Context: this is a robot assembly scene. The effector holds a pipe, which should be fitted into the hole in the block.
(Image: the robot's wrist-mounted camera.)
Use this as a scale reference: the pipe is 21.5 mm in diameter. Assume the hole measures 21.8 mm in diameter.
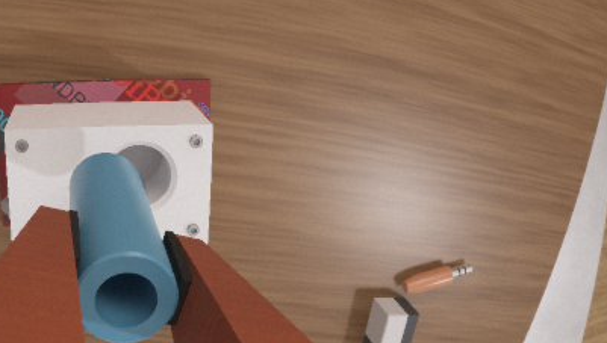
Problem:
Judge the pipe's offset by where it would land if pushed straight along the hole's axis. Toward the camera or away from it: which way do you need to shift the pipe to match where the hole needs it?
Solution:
Away
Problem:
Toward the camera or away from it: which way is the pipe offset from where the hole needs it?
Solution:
Toward
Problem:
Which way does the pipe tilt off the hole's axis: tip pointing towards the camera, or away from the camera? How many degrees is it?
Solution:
1° towards
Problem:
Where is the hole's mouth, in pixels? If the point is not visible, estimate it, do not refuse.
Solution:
(139, 178)
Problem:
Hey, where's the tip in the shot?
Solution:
(105, 187)
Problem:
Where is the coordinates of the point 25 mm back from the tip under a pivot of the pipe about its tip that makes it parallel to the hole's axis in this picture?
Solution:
(109, 217)
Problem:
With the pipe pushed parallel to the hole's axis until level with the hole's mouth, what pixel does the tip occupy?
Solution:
(102, 168)
